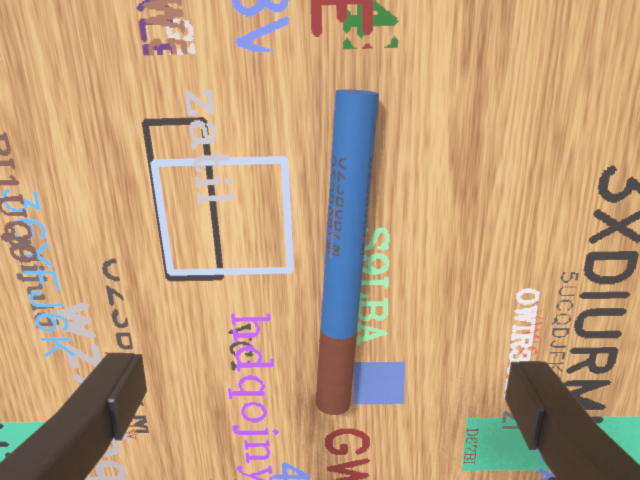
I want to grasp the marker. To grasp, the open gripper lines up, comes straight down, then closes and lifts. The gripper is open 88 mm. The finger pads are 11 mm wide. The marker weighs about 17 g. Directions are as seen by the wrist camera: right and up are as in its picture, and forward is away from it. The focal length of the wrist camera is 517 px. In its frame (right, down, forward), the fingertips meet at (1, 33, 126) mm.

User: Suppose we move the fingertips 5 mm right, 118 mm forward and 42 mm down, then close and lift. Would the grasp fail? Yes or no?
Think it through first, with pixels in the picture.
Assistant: Open fingertips: (241, 396) and (428, 400)
Their height above the table: 5 mm
Way in: clear.
The fingers overlap it by 12 mm from their tips.
Width at the pads: 16 mm
Once gripped, the pads press on it head-on.
Weight: about 17 g
Center of mass: (343, 267), 68 mm horizontally from the middle of where it's gripped
The pads can hold that.
Answer: No

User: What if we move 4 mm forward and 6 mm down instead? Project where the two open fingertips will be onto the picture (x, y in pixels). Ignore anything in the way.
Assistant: (151, 392) and (500, 400)

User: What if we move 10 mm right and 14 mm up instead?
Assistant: (185, 314) and (547, 321)

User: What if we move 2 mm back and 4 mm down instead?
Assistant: (142, 389) and (510, 397)

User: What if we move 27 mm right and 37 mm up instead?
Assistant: (257, 221) and (620, 227)
